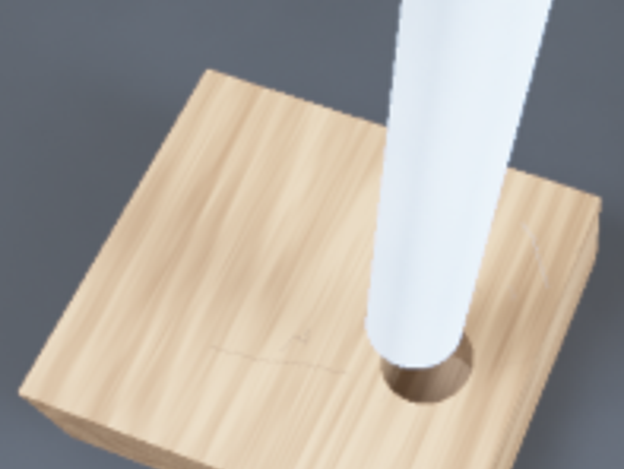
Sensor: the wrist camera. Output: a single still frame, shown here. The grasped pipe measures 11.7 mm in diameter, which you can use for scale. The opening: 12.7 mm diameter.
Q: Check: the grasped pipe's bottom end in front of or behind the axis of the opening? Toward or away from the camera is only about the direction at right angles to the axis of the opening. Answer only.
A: in front
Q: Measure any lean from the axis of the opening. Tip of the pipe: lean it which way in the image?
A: Right
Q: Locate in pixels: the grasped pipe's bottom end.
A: (414, 324)
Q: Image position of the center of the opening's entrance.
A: (427, 359)
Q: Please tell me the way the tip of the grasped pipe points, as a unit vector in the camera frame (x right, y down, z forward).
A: [-0.19, 0.45, 0.87]
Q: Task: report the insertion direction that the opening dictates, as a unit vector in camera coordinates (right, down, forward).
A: [0.00, 0.38, 0.92]
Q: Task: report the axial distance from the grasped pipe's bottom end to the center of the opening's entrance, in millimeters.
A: 14.6 mm
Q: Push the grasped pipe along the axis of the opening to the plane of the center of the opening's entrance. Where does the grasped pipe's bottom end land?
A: (426, 368)
